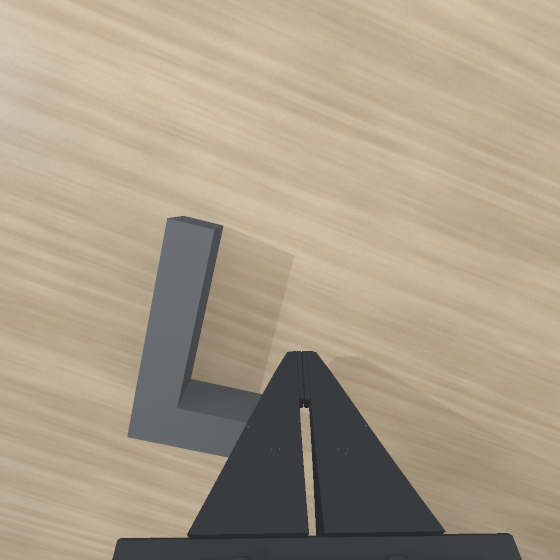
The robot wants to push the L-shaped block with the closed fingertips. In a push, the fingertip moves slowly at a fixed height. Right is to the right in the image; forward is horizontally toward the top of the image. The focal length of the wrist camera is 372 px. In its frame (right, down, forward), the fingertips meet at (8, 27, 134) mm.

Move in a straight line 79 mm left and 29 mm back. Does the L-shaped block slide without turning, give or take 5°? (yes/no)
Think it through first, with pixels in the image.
The push goes from (301, 354) to (86, 428).
In the image, it goes mostly left.
The center of mass is at (189, 354). Projected to the push's height, it's at (187, 359).
The push's line passes below the center of mass.
Pushing left, below the center of mass, turns it clockwise.
Answer: no

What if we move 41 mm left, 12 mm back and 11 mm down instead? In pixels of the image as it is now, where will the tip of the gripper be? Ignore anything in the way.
(194, 371)

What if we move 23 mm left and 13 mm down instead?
(240, 342)
